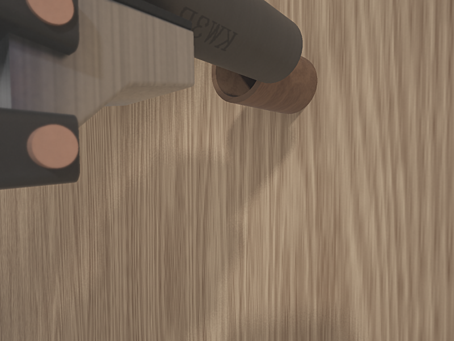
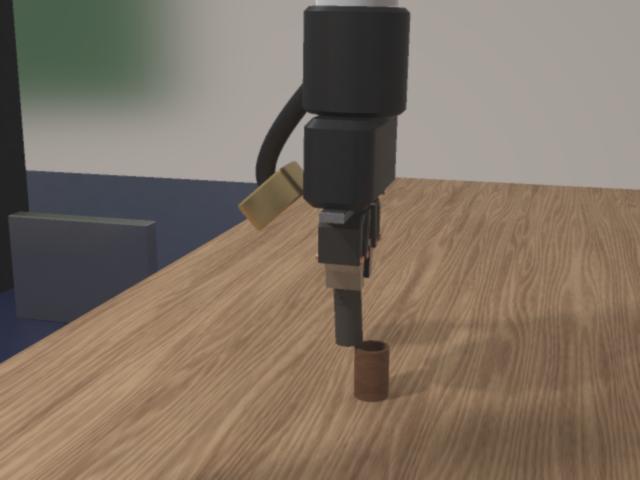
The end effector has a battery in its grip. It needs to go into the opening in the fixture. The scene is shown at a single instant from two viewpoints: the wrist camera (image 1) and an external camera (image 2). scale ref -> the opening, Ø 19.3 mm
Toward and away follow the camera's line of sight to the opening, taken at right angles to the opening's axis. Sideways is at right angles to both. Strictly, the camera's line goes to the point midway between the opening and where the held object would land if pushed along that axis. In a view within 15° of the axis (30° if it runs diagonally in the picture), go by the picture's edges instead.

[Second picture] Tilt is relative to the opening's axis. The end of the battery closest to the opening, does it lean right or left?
It leans right.
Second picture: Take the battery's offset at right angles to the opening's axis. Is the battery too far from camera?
Yes
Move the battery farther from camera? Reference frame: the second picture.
No
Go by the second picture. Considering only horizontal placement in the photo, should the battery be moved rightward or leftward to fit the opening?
It should be moved rightward.
